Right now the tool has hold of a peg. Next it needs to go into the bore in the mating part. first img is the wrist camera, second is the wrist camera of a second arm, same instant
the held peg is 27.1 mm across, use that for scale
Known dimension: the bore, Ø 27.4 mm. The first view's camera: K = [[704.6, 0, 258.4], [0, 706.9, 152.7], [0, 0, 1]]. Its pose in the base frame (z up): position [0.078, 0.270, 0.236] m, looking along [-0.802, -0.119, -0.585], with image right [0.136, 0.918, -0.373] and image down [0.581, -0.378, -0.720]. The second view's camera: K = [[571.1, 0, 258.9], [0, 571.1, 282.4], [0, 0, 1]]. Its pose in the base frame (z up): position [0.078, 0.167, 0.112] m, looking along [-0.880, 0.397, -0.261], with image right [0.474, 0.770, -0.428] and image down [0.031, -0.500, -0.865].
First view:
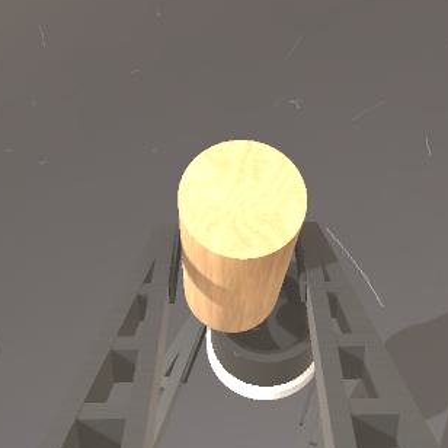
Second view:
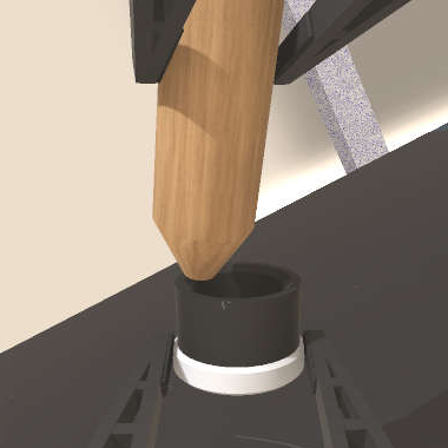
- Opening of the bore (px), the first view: (267, 306)
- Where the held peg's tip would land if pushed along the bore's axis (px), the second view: (199, 284)
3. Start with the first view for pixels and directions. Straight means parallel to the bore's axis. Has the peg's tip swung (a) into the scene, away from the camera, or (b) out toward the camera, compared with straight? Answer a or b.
a
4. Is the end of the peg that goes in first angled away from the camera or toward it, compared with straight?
away
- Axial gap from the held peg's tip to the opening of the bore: 3.4 mm
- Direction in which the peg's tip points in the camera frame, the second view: [-0.13, 0.87, 0.47]
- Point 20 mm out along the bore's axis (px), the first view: (269, 273)
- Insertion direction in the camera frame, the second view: [0.00, 0.95, 0.32]
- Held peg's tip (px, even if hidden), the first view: (229, 301)
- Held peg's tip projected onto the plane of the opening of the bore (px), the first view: (229, 306)
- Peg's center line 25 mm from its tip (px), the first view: (233, 275)
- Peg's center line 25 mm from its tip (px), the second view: (206, 187)
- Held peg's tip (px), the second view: (199, 273)
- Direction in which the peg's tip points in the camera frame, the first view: [-0.07, 0.46, 0.88]
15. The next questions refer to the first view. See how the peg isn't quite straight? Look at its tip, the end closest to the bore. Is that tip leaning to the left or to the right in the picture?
Left
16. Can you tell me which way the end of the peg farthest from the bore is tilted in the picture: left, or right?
Right
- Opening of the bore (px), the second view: (238, 279)
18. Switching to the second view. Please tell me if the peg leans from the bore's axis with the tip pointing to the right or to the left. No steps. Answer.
Left
